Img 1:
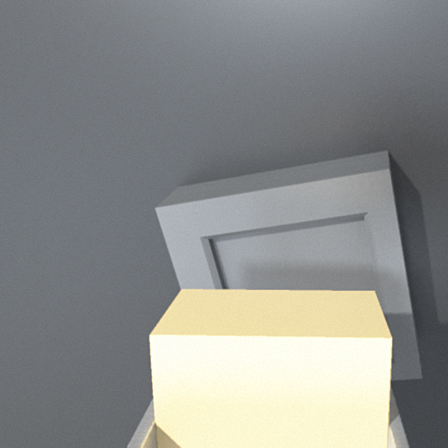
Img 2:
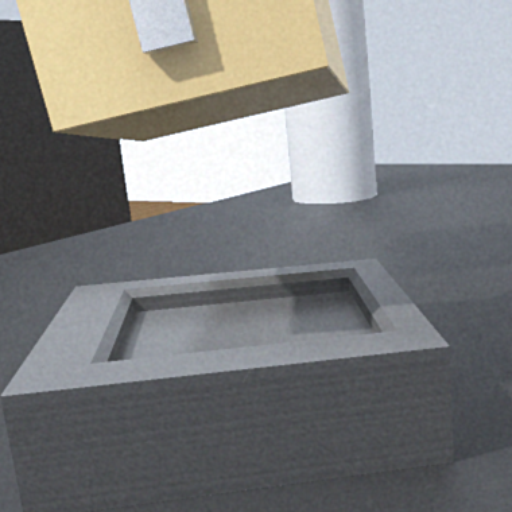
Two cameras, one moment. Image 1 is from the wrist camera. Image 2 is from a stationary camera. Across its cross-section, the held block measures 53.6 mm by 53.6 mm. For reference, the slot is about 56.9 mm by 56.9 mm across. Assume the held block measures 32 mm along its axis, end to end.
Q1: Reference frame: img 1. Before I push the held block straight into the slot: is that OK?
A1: Not yet. Tilt the held block's rear end 4° to the left and 11° further from the camera, pivoting on its leading end. Roll it 11° anticlockwise, as seen from its rear end. Then slide it straight in.
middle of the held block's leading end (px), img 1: [278, 378]
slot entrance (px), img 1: [299, 301]
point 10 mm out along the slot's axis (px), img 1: [295, 315]
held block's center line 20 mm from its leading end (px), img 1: [273, 417]
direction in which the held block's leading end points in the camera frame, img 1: [0.05, -0.21, 0.98]
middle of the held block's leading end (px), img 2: [221, 110]
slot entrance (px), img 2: [244, 307]
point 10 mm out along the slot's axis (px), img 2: [240, 265]
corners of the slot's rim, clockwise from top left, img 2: [131, 290], [347, 269], [386, 329], [102, 359]
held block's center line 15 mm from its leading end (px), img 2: [203, 40]
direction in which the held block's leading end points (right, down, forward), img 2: [0.22, 0.96, 0.17]
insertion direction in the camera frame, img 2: [0.05, 0.96, 0.29]
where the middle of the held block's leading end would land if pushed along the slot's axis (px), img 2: [242, 307]
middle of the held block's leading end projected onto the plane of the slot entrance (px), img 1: [298, 300]

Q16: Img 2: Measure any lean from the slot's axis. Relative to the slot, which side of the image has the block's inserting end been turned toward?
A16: Right

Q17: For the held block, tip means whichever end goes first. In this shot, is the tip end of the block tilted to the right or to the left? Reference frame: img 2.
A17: It's tilted to the right.
